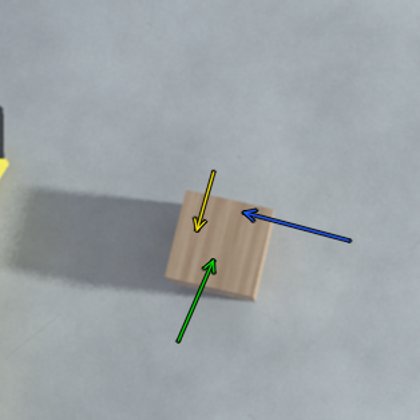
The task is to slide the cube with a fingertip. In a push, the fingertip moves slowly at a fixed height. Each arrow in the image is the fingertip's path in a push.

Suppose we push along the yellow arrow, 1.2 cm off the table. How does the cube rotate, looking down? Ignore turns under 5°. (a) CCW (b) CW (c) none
a
